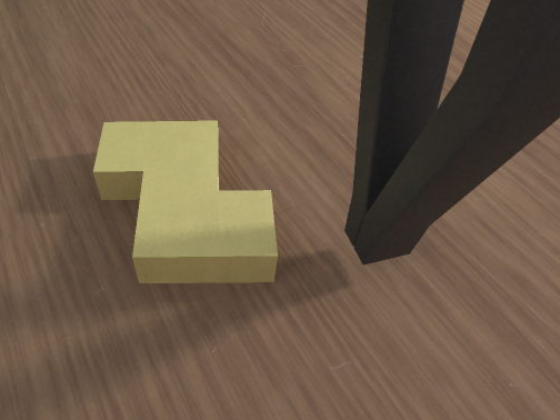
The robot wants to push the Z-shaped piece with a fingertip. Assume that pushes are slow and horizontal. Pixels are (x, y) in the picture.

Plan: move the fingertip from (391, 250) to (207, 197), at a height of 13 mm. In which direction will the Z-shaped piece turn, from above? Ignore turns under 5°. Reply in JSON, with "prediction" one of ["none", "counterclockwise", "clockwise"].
{"prediction": "none"}
